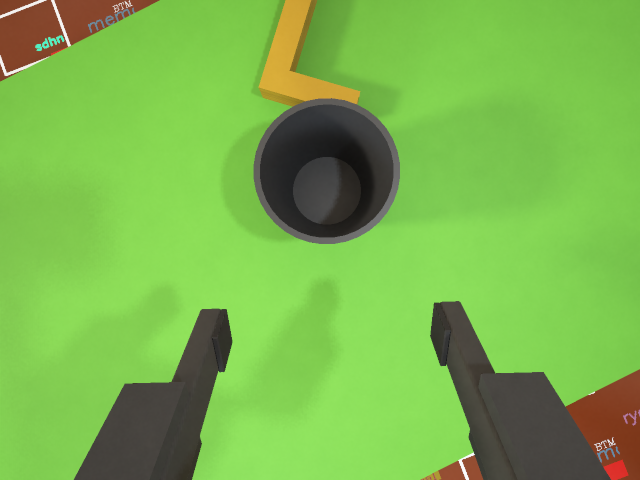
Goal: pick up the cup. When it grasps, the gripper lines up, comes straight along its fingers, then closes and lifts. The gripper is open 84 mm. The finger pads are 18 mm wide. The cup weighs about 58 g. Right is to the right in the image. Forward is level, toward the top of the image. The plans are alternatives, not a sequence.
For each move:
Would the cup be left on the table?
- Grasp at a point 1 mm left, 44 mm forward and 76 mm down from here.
Yes
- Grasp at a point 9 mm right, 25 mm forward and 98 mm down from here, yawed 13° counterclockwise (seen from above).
Yes
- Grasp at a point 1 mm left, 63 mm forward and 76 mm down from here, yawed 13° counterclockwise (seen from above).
No
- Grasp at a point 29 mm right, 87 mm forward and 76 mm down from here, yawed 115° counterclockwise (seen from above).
Yes
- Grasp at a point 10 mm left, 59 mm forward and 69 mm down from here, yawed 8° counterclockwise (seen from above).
Yes
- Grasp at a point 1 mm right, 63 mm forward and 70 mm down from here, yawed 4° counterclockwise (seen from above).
No
